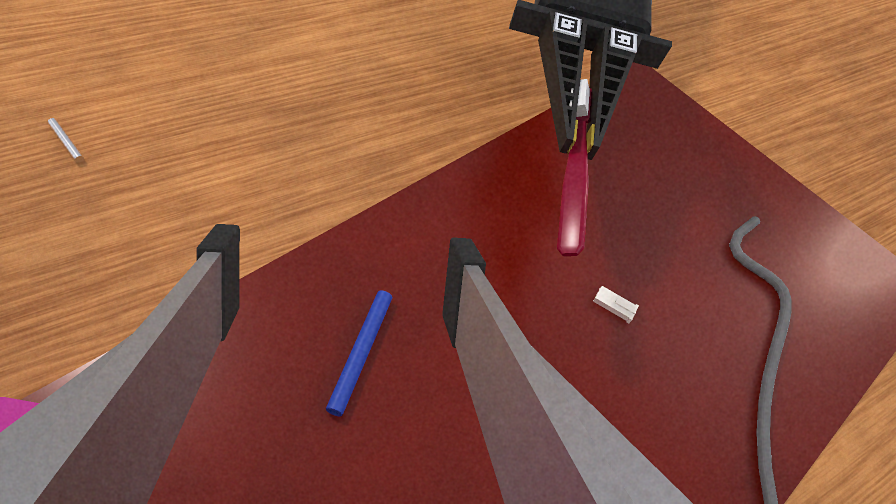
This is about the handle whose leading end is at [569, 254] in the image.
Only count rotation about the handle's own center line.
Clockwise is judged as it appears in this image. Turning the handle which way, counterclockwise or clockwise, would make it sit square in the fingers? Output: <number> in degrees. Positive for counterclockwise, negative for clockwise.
-31

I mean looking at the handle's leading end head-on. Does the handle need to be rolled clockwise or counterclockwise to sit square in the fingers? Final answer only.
Clockwise
